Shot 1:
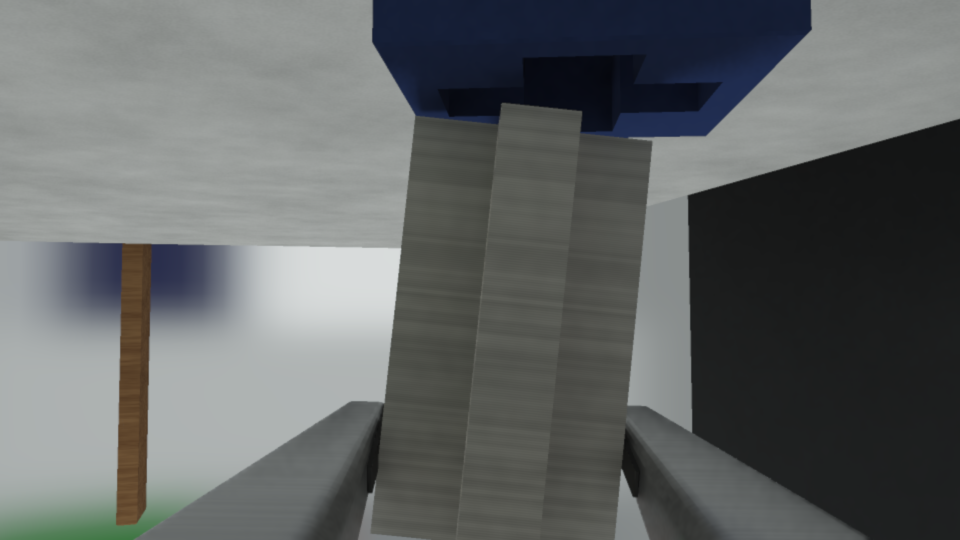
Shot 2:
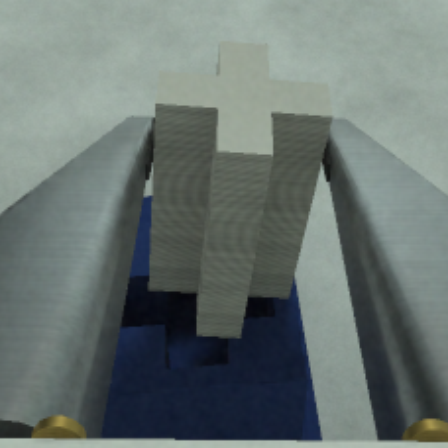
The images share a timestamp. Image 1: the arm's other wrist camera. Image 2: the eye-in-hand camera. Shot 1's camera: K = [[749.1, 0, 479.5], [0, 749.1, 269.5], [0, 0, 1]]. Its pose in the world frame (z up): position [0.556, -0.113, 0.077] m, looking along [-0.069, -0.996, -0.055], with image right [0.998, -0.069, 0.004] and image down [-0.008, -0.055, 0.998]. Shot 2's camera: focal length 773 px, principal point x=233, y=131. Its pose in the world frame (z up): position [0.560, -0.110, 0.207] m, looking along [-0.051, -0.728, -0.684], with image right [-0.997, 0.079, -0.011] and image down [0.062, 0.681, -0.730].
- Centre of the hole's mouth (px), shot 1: x=575, y=100
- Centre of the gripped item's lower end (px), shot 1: x=531, y=136
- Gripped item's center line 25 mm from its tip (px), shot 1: x=514, y=302
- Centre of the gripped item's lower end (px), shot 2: x=219, y=277
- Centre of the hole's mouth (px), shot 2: x=194, y=296
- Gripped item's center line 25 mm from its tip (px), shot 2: x=228, y=209
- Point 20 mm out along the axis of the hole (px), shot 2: x=190, y=246
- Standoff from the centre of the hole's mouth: 5 mm
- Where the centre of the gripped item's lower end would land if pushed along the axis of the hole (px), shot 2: x=219, y=288
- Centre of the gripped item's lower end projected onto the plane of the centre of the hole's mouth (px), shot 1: x=531, y=105
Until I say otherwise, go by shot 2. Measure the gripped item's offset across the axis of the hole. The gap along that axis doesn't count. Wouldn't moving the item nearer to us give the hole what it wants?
Yes
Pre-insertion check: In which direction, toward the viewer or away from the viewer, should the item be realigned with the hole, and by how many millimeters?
Toward the viewer, 2 mm
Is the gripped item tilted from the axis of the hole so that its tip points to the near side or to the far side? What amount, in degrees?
1° to the near side
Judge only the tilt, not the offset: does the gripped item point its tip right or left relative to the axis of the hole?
Left
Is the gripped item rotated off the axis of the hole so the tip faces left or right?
Left
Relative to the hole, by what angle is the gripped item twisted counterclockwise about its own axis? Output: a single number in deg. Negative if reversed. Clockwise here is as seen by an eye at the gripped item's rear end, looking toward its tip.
-5
